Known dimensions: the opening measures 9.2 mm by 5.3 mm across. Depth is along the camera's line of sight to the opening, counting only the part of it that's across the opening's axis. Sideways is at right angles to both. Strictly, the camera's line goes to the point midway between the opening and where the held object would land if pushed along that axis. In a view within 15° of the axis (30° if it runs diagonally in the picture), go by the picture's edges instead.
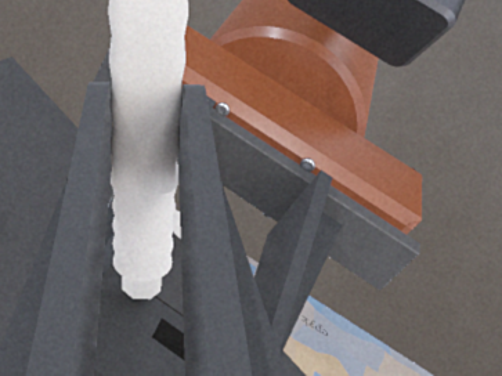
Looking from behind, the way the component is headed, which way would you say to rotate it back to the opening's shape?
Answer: Clockwise.
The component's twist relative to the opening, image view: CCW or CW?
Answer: CCW
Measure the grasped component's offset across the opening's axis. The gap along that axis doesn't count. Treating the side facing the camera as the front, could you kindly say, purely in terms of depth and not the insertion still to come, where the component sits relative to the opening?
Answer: Behind it
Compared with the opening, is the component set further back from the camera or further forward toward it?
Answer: Further back
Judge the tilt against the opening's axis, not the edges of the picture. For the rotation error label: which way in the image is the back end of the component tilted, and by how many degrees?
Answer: Left, 21.3°
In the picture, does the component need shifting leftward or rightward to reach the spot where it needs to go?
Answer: It needs shifting rightward.
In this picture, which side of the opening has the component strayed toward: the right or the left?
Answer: It has strayed toward the left.
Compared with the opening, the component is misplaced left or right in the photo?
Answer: Left
